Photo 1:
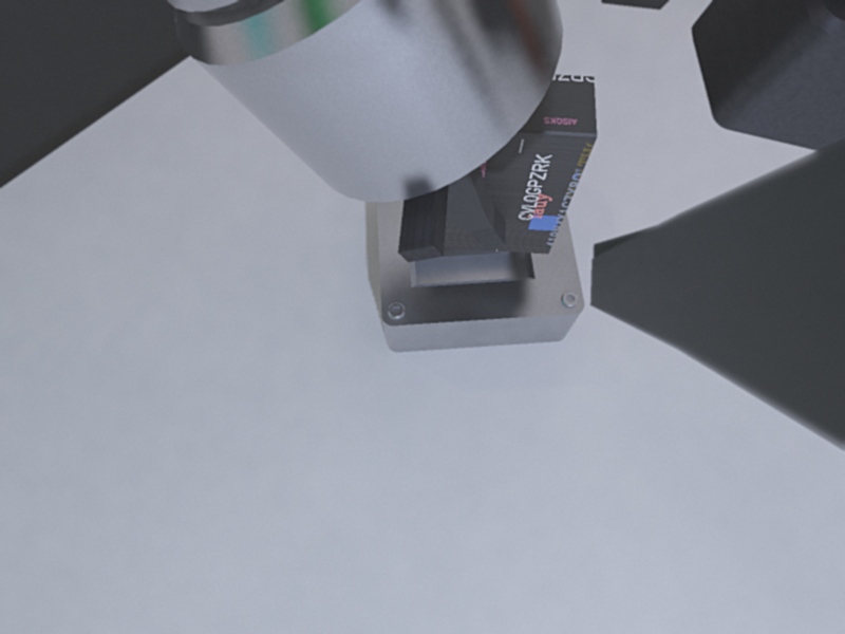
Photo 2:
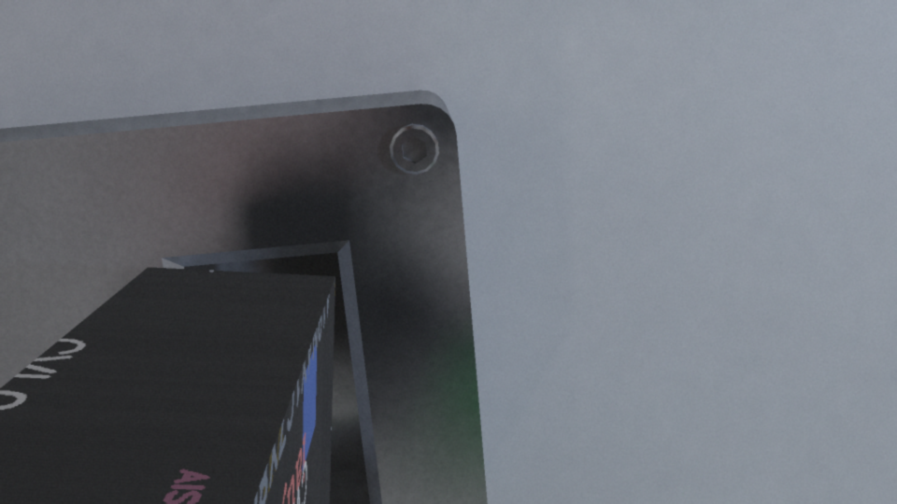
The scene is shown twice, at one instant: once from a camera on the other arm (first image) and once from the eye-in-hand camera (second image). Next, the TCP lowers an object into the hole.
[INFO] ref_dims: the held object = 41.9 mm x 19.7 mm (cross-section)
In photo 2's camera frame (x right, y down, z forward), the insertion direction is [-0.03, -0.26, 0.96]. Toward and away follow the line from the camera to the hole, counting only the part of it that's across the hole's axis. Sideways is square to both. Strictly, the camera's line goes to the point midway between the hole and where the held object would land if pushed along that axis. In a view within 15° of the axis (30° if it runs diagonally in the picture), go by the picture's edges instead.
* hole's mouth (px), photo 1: (470, 254)
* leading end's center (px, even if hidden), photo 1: (488, 226)
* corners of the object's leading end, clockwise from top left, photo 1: (432, 201), (546, 208), (546, 253), (429, 245)
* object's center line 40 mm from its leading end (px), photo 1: (502, 152)
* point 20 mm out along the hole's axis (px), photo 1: (474, 226)
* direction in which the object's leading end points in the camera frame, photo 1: [0.01, 0.38, 0.92]
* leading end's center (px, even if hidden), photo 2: (244, 447)
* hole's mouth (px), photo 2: (281, 411)
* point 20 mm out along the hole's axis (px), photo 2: (251, 490)
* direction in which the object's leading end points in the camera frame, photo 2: [-0.03, -0.26, 0.96]
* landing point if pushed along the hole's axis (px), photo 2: (274, 377)
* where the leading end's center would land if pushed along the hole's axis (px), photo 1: (483, 253)

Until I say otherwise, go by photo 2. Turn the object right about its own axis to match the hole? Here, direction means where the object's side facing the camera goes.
no

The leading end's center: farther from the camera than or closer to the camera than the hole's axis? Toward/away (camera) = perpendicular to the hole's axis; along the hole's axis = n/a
closer

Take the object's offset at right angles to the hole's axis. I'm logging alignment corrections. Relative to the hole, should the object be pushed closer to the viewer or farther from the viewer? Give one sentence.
It should be pushed farther from the viewer.

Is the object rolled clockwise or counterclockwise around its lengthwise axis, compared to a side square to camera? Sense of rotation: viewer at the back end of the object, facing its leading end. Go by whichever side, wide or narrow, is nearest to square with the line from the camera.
counterclockwise

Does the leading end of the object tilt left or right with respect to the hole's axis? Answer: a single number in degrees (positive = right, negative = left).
0
